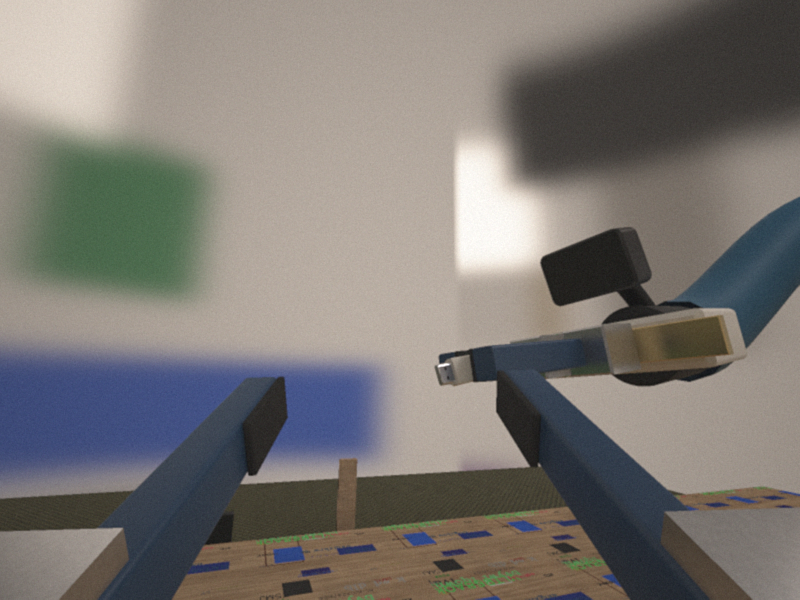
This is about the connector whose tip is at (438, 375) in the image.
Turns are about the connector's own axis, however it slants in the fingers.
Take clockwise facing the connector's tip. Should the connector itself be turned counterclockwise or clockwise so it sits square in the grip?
Clockwise
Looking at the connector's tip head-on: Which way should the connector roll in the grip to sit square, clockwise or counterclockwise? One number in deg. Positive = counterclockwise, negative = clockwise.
-8
